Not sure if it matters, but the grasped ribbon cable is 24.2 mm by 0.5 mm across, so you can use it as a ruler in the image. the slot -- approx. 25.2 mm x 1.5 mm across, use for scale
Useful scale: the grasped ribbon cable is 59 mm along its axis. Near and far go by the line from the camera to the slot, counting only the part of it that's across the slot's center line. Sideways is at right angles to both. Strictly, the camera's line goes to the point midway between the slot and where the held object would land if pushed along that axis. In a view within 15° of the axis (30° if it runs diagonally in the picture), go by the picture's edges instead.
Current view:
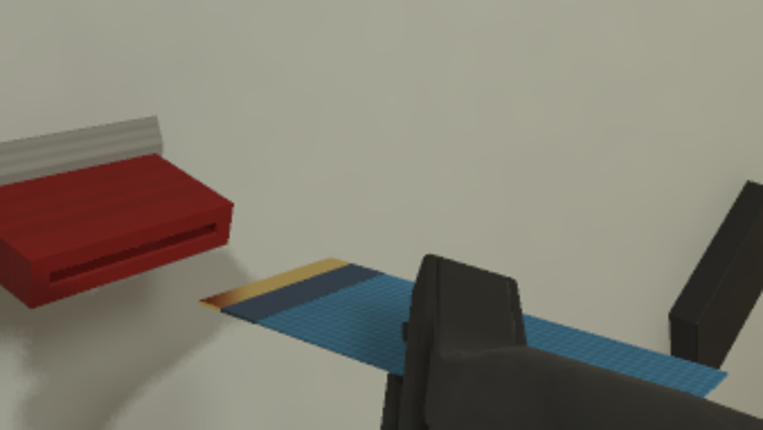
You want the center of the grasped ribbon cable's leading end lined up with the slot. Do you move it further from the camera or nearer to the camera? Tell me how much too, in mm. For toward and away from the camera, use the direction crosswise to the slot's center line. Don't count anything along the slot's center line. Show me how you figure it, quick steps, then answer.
Tip at [269, 278], slot at [141, 251]
Gap along the axis ≈ 11.1 mm
Pushed straight in, it lands at [213, 241]
Its miss has a component of 52.0 px further from the camera
Scale that way ≈ 4.92 px/mm
Offset = 52.0 / 4.92 = 10.6 mm
So: Nearer, 10.6 mm

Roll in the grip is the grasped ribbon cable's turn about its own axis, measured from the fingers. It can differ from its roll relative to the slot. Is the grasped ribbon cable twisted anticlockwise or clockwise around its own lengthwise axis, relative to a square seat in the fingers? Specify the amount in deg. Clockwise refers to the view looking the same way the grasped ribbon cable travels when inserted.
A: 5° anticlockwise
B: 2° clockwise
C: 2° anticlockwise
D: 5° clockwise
A

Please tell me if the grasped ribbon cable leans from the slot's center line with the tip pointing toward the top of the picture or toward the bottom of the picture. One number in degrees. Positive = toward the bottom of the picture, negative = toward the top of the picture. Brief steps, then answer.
Tip at [269, 278]
20 mm back along its center line: [385, 315]
If it were straight, that would be at [381, 354]
The difference has a component of 32.6 px toward the top of the picture
At about 8.03 px/mm, that's 32.6 / 8.03 = 4.1 mm
Its rear end leans asin(4.1 / 20) = 12° that way, so its tip points toward the bottom of the picture
So: 12

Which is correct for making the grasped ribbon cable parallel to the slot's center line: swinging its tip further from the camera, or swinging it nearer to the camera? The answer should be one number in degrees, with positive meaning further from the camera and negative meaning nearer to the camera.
-11
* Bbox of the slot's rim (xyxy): [51, 223, 217, 284]
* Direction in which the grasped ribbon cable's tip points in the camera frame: [-0.82, -0.25, 0.52]
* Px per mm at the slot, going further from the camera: 5.4
